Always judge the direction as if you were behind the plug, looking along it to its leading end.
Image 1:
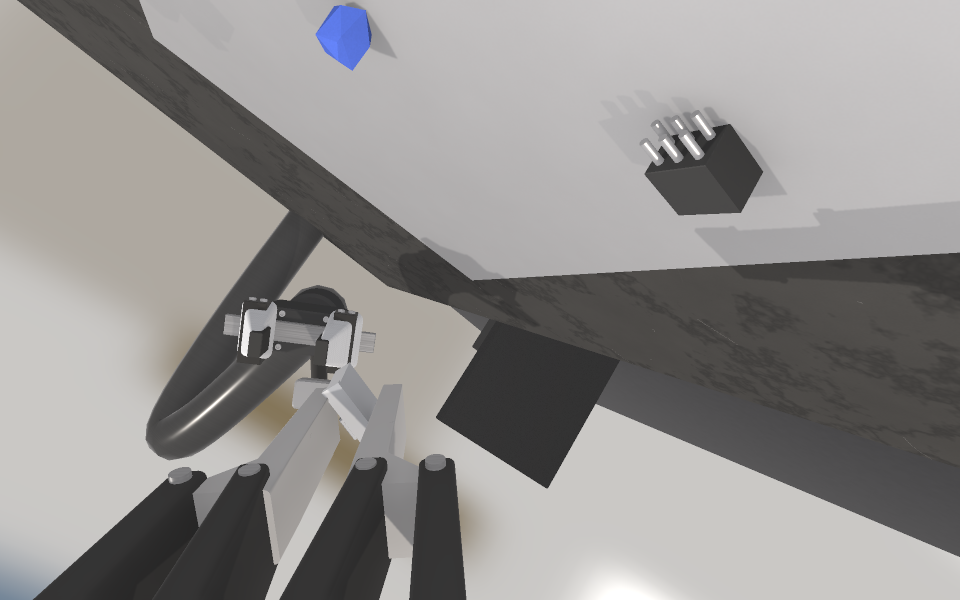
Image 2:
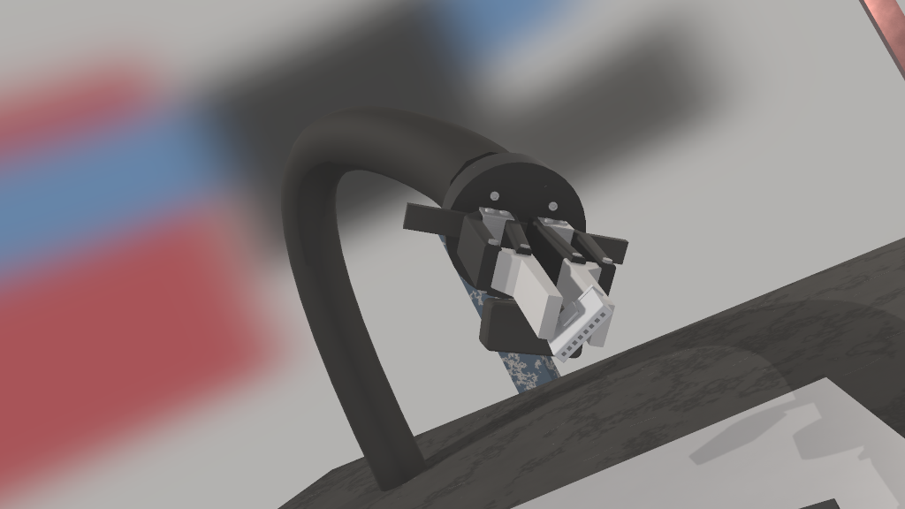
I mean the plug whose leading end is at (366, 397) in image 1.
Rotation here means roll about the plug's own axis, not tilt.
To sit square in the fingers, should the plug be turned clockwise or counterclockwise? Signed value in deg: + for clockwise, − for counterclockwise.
29
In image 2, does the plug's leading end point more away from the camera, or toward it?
Toward
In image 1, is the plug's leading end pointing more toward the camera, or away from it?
Away
